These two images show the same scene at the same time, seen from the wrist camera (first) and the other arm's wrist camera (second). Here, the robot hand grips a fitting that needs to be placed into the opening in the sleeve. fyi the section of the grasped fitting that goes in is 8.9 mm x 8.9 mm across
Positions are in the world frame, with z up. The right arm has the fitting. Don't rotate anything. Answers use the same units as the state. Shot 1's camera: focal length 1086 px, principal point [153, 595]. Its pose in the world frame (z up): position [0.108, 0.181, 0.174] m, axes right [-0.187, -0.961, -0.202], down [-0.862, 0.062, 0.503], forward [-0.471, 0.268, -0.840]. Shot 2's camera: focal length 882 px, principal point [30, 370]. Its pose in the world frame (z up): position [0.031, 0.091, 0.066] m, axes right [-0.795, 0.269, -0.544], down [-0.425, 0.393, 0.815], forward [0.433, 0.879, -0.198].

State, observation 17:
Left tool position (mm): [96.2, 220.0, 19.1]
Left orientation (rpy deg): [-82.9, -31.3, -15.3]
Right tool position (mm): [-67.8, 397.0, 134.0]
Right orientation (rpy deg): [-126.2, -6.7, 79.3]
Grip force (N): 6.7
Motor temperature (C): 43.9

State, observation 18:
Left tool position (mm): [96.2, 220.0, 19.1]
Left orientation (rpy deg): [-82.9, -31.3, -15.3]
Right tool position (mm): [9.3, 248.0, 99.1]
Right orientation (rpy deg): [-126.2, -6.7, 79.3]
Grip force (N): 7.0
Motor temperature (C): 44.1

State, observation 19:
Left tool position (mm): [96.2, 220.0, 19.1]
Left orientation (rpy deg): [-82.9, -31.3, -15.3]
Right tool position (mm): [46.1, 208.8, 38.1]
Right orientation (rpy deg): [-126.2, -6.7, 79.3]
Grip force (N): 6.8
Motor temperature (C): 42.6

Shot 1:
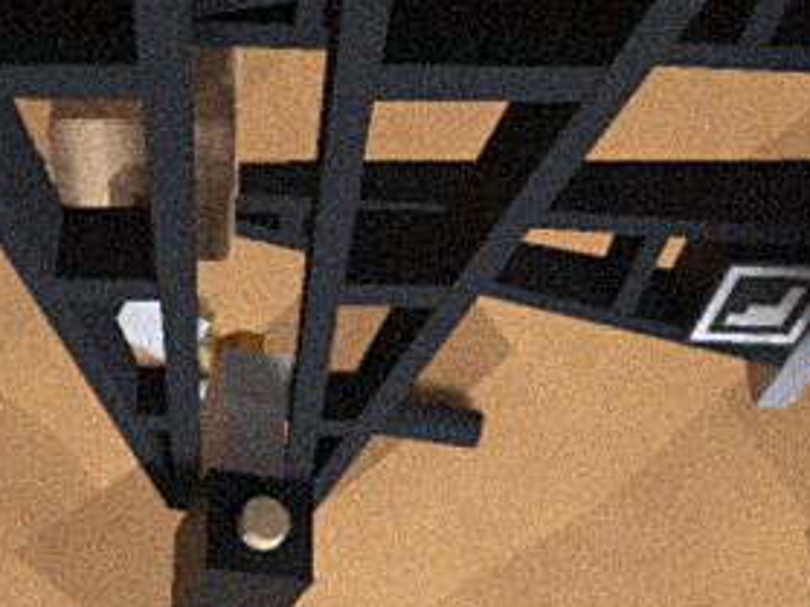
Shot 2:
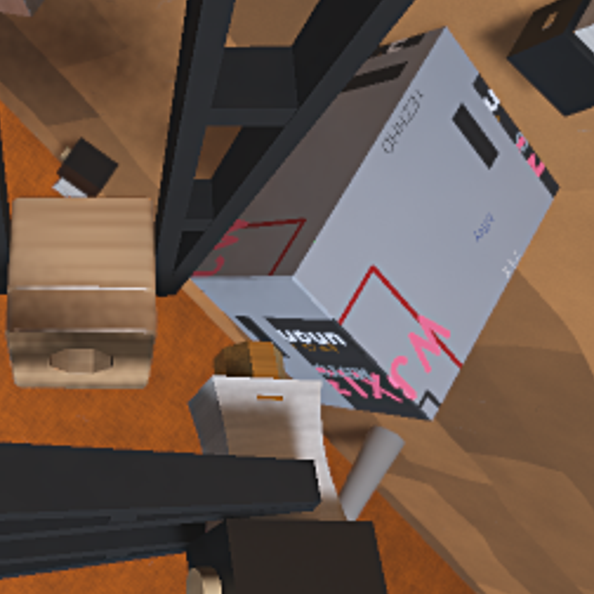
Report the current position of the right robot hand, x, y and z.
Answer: [46.1, 208.8, 38.1]
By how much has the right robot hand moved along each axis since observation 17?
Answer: [113.9, -188.2, -95.9]
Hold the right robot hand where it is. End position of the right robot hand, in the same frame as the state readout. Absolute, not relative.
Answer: [46.1, 208.8, 38.1]
